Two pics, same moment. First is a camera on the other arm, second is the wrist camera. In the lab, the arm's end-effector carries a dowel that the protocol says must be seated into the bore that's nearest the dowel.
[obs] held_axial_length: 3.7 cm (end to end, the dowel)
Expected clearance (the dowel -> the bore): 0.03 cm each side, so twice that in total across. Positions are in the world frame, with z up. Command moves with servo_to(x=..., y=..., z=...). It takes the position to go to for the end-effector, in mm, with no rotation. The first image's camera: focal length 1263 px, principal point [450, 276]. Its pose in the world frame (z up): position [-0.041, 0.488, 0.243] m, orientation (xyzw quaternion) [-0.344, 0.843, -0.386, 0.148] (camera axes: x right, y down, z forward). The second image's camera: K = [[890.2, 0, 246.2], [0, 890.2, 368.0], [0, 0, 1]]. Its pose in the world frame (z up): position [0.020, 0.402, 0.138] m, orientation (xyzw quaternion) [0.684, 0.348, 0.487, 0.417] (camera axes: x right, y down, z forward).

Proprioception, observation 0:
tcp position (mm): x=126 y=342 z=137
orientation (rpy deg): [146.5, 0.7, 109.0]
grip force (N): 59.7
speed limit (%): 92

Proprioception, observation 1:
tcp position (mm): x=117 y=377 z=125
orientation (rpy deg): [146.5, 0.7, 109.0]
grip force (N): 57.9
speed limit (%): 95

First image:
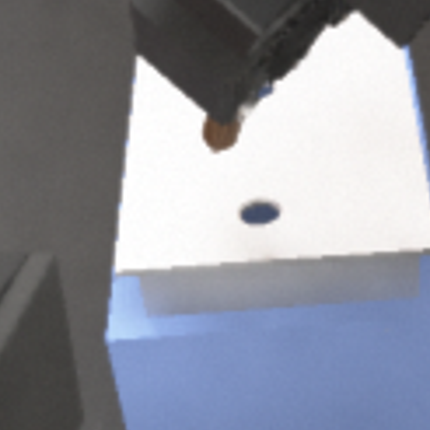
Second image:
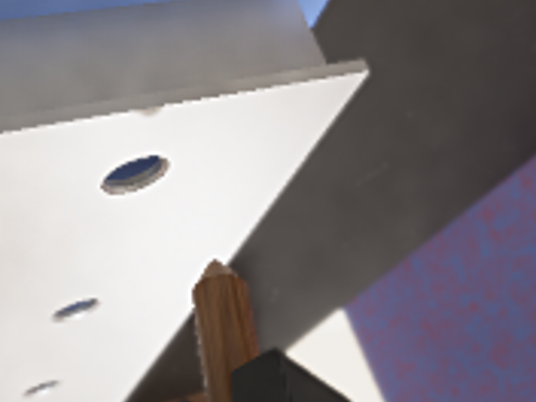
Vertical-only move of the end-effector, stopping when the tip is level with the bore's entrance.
servo_to(x=117, y=377, z=114)
